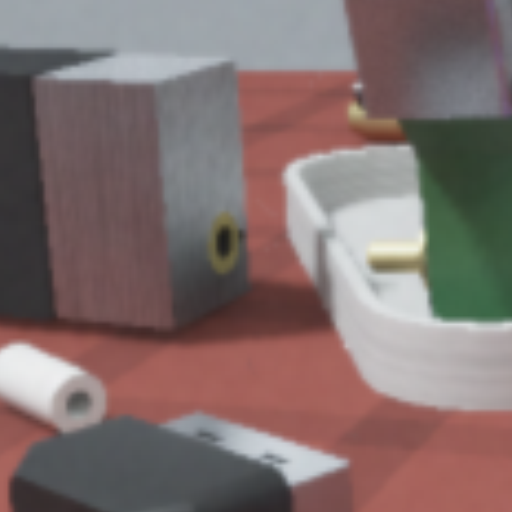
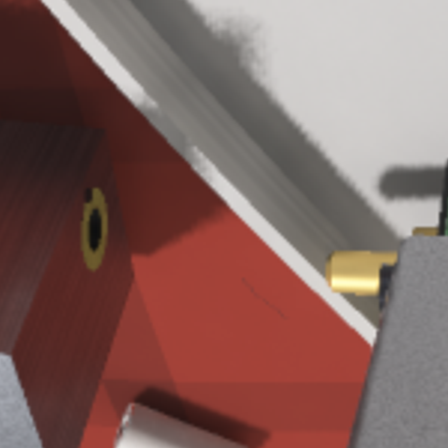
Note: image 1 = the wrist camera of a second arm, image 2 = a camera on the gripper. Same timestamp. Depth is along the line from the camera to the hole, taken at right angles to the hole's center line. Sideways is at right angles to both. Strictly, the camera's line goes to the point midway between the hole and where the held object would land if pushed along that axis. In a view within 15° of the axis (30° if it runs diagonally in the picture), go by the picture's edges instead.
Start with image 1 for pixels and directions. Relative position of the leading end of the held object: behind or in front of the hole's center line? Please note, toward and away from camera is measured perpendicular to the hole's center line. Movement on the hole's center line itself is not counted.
In front
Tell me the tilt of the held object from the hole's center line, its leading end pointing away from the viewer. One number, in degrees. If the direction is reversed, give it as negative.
-2
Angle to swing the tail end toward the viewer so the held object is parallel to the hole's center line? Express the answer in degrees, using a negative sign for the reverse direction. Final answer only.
+2
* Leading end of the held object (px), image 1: (370, 256)
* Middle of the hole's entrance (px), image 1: (224, 242)
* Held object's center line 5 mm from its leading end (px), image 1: (398, 256)
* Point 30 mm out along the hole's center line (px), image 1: (377, 254)
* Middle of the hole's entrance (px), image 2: (94, 229)
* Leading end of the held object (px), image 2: (328, 271)
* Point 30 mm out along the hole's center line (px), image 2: (322, 245)
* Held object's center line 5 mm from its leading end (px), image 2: (367, 272)
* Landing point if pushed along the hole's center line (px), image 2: (98, 254)
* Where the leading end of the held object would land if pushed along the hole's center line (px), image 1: (212, 244)
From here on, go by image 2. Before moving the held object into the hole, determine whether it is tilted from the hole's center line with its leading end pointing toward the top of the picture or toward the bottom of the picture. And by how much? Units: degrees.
0°
